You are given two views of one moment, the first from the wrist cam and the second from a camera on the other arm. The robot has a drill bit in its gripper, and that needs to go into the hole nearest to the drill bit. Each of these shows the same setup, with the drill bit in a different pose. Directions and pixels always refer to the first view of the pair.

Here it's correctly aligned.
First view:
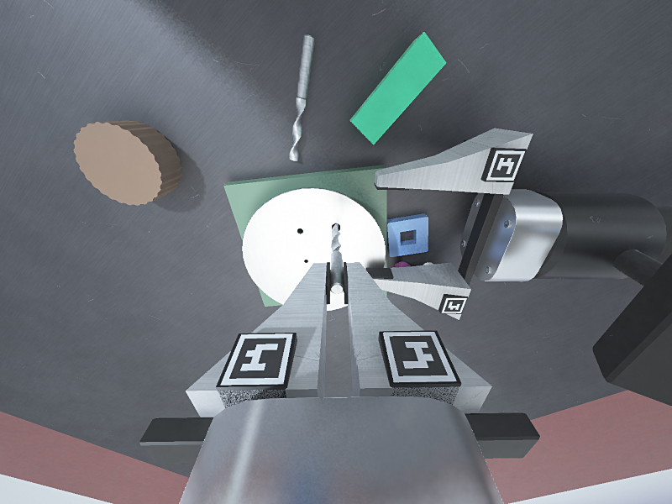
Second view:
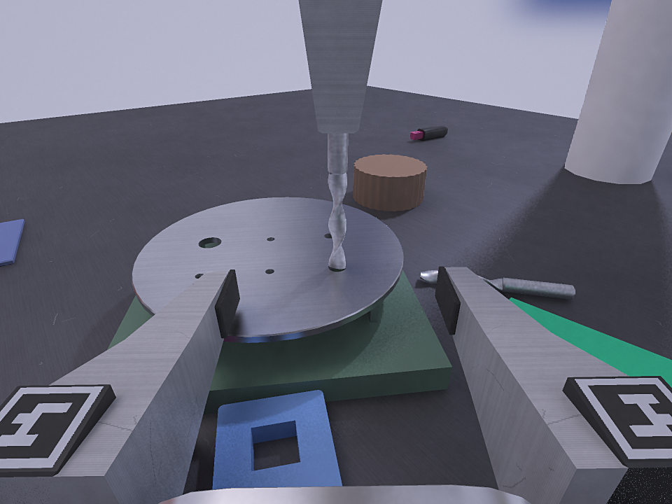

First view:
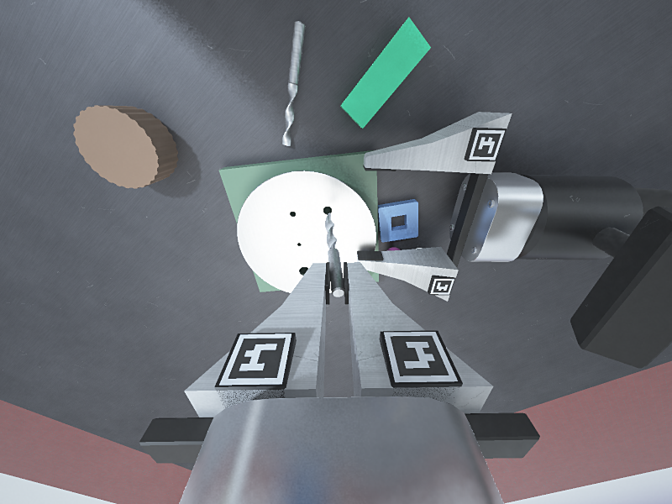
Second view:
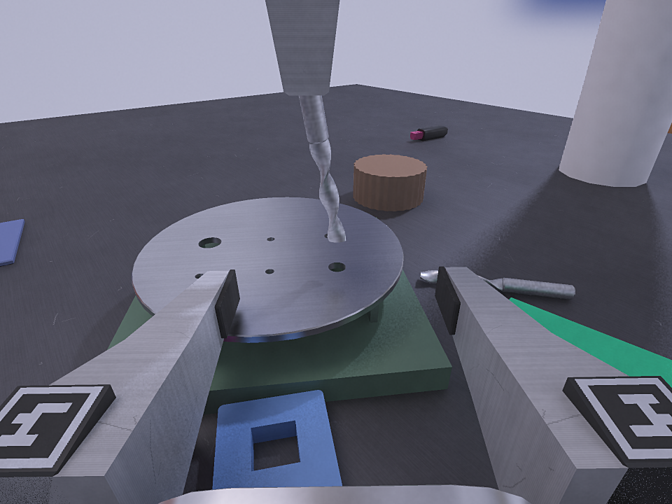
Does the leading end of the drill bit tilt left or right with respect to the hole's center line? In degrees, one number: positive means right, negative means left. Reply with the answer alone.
-5

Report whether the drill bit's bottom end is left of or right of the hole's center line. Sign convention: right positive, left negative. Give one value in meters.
0.0012

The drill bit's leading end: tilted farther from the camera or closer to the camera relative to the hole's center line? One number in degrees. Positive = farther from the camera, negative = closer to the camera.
-9
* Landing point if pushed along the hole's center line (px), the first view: (329, 210)
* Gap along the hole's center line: 0.0128 m
